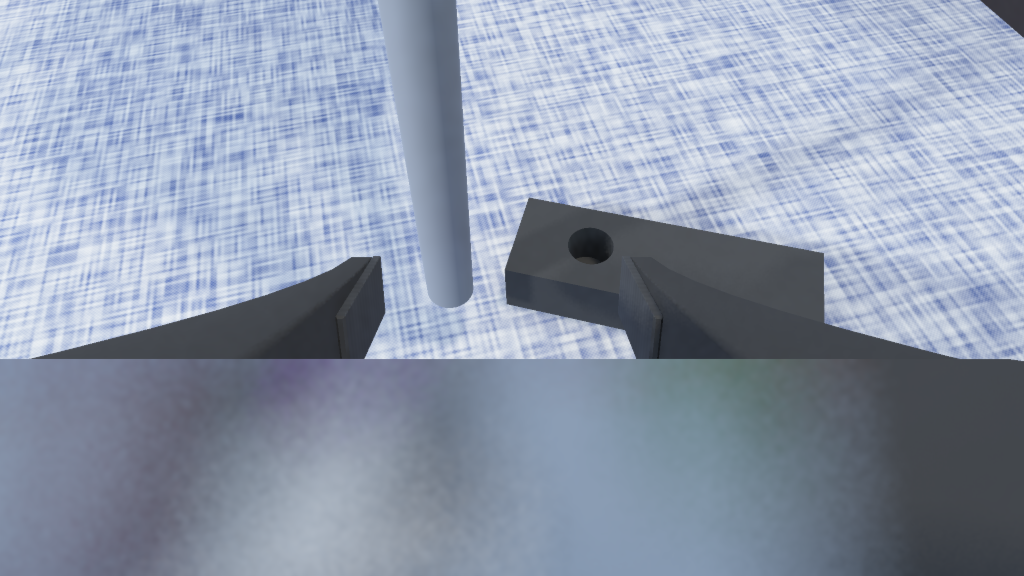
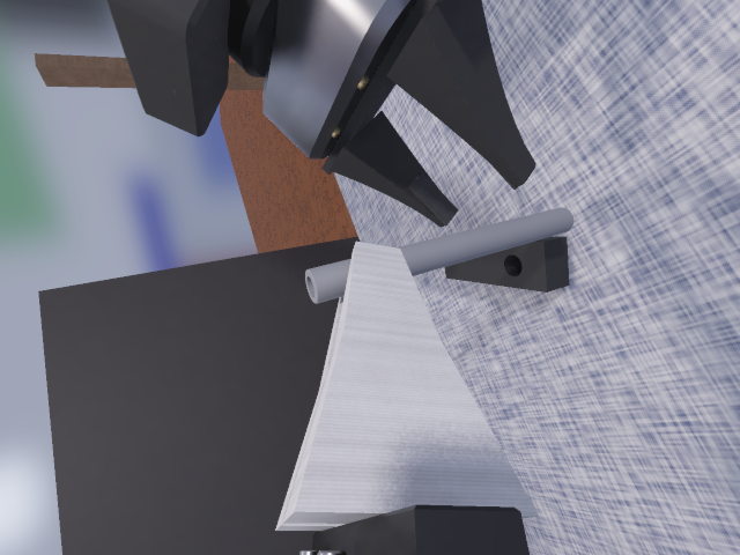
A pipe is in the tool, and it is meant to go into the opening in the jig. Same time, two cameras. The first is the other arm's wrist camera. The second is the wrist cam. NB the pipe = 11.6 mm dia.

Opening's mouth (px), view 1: (590, 245)
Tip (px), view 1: (450, 288)
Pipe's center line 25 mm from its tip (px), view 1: (442, 223)
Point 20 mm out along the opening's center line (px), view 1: (598, 195)
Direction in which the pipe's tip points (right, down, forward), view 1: [-0.01, 0.57, 0.82]
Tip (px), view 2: (561, 220)
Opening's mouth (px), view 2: (512, 265)
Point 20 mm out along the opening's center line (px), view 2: (485, 273)
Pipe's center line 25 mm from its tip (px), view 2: (521, 230)
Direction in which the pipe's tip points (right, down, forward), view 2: [0.89, -0.24, 0.39]
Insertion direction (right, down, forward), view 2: [0.88, -0.20, 0.43]
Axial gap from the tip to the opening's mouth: 2 mm
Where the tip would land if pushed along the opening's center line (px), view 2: (564, 219)
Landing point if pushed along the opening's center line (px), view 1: (451, 292)
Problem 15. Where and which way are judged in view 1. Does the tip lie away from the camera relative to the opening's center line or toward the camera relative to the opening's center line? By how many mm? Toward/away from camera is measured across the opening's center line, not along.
14 mm toward
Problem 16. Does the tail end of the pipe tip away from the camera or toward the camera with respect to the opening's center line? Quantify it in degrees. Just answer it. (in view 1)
2° away
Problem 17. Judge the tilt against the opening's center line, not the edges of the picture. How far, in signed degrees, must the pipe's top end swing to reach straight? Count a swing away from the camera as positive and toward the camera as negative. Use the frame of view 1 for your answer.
-2°
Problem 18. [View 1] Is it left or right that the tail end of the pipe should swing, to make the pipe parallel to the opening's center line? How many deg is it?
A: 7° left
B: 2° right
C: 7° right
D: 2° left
D
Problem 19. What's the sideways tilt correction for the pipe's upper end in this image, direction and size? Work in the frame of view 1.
Left, 2°
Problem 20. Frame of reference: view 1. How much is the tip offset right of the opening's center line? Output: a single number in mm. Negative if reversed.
-36
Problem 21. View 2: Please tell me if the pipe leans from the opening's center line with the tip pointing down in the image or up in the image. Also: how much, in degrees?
2° up
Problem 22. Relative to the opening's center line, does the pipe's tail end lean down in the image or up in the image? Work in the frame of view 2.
Down
